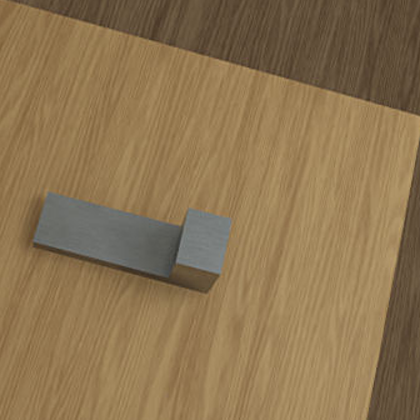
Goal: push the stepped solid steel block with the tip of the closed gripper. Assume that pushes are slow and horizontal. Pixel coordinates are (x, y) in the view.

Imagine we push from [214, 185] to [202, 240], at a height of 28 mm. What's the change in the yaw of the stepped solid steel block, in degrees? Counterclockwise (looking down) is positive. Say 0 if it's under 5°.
-16
